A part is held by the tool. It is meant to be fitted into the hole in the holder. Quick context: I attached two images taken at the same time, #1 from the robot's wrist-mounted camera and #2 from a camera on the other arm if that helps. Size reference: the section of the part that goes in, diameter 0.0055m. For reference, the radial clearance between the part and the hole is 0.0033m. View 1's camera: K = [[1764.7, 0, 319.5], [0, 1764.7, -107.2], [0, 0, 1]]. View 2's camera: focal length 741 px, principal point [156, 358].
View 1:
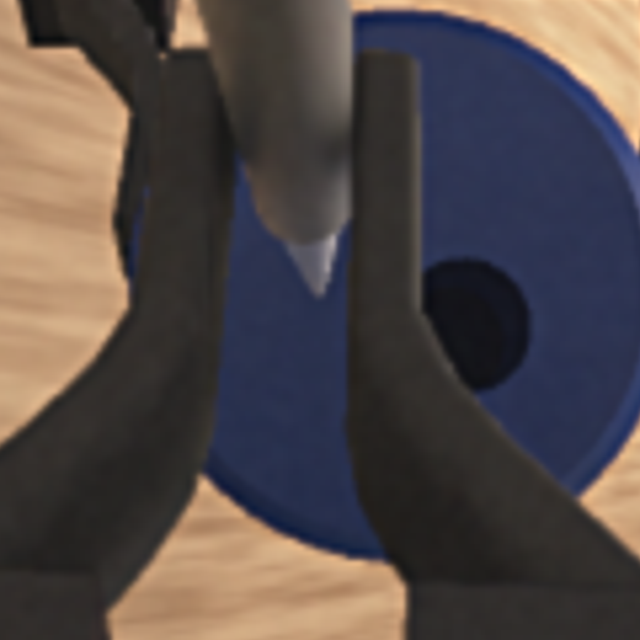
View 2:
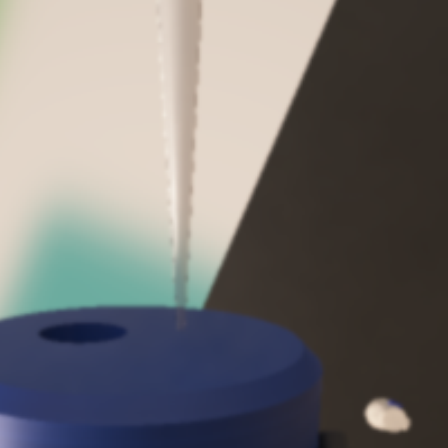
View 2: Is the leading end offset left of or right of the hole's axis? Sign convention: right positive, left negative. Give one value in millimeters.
13
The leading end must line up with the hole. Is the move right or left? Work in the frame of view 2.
Left
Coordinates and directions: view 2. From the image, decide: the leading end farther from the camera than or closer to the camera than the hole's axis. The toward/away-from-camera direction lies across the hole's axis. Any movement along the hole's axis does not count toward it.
Closer
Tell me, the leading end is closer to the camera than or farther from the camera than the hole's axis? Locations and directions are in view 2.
Closer
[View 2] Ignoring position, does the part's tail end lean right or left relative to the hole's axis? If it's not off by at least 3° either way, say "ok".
ok
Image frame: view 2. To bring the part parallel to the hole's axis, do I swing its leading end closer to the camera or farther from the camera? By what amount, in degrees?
5° closer
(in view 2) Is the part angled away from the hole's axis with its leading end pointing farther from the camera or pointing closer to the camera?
Farther
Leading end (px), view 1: [318, 291]
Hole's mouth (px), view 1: [464, 325]
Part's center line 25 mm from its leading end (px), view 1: [311, 242]
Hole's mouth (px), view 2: [83, 332]
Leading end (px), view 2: [181, 329]
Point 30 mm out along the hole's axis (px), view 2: [76, 98]
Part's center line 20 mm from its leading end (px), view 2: [180, 174]
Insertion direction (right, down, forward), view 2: [0.00, 0.96, 0.27]
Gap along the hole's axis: 1 mm
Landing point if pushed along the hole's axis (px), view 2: [180, 336]
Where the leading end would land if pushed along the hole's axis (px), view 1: [319, 291]
